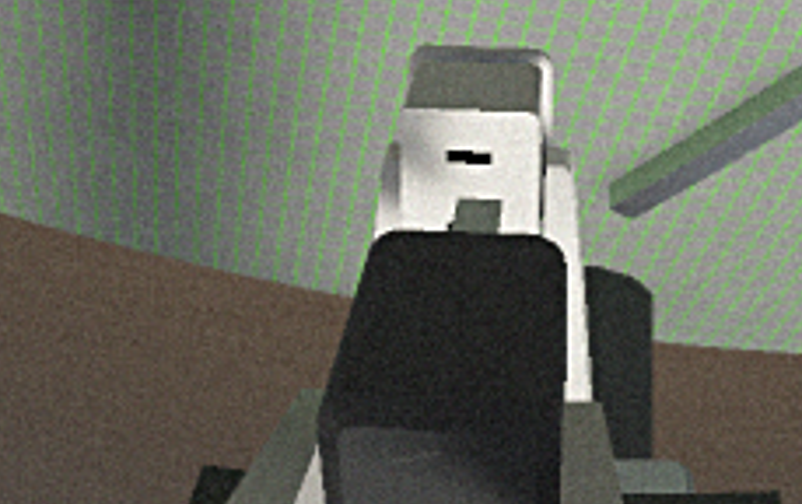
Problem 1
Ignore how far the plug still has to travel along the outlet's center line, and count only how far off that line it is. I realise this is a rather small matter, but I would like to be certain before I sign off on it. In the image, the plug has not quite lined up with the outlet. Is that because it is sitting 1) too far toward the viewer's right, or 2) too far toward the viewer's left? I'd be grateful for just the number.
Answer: 1
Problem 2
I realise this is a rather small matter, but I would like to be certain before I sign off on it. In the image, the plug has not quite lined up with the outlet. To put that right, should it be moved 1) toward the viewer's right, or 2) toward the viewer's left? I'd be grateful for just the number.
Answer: 2
